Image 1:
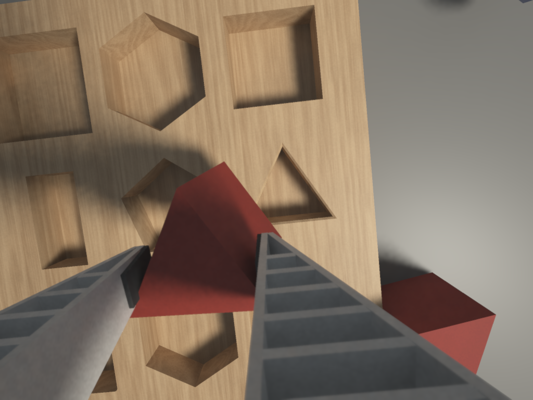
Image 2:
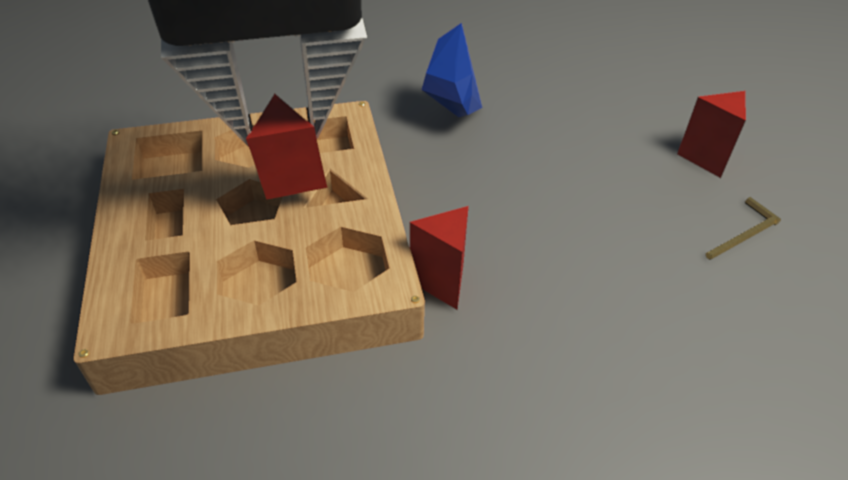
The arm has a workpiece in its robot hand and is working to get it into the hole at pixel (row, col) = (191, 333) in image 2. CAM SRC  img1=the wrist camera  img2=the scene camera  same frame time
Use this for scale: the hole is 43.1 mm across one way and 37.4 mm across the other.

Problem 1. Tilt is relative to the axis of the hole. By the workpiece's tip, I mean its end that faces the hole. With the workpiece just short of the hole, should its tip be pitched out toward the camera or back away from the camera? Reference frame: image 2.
Out toward the camera

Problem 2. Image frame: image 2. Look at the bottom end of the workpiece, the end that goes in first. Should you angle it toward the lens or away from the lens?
toward

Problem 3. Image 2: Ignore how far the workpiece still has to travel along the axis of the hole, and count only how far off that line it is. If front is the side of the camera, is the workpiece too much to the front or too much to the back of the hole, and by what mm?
Too much to the front, 4.8 mm.

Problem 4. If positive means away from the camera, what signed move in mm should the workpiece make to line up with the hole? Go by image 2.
+4.8 mm

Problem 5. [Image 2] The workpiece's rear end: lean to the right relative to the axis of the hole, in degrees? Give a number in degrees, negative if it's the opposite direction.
-4

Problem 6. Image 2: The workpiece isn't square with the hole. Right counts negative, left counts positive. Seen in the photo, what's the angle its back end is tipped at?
4°
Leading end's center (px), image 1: (232, 215)
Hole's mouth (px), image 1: (287, 196)
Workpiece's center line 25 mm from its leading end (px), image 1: (219, 233)
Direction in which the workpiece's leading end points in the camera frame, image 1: [0.09, -0.23, 0.97]
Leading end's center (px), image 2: (295, 180)
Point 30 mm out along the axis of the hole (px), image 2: (330, 158)
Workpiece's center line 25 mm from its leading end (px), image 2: (288, 156)
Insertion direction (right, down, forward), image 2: [-0.02, 0.69, 0.72]
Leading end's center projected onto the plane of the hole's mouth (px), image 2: (298, 199)
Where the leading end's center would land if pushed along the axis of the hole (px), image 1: (236, 210)
